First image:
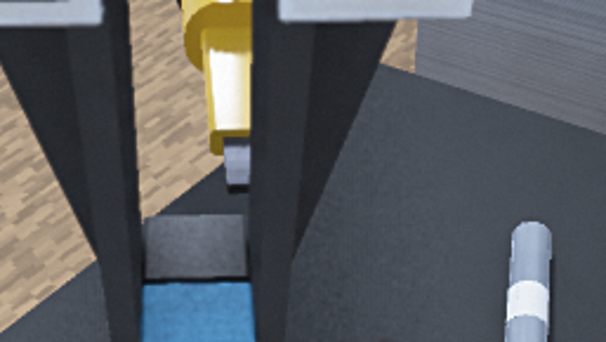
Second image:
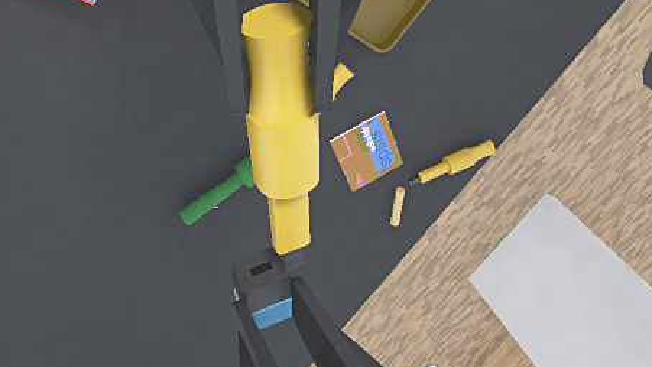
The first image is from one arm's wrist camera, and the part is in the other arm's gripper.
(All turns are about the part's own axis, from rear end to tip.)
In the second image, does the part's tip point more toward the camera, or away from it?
Away
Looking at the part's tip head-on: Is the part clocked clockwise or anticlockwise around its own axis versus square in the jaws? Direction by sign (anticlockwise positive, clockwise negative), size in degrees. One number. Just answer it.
-21.9
